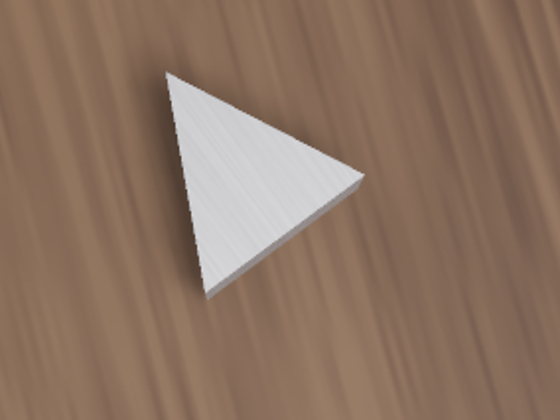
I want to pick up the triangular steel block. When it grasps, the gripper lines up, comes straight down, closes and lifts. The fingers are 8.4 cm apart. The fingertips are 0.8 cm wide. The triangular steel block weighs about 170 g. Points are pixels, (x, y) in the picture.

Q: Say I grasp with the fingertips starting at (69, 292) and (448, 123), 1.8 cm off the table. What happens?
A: It's held firmly, and lifts cleanly.
